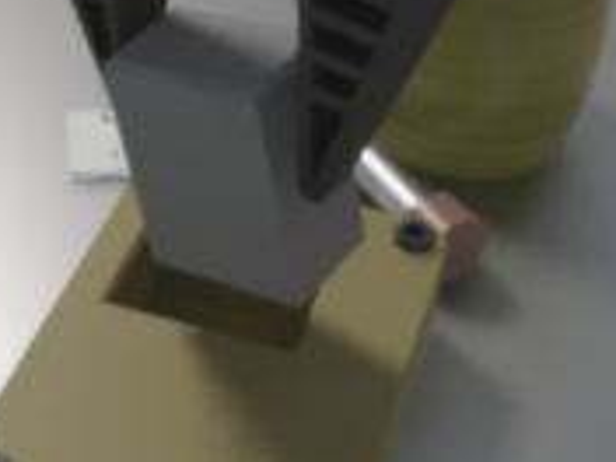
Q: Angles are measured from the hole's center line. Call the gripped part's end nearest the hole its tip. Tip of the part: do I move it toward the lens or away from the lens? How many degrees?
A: Away from the lens, 3.3°

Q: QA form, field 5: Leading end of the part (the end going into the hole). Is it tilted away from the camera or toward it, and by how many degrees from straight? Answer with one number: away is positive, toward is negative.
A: -3.3°

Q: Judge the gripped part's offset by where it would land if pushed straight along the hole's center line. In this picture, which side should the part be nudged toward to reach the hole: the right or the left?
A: It should be nudged toward the left.

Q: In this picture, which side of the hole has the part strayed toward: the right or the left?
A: It has strayed toward the right.

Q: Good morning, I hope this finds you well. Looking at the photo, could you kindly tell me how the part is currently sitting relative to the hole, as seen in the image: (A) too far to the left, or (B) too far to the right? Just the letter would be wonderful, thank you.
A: B

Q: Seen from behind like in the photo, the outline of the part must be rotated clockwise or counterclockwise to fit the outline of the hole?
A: counterclockwise

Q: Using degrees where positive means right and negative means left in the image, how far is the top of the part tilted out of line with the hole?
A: -13.7°

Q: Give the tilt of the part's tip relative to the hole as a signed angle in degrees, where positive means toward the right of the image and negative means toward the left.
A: +13.7°

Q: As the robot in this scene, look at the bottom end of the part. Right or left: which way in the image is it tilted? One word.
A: right

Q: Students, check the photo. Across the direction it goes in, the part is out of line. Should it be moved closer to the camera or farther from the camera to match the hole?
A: Farther

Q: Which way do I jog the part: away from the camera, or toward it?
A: away
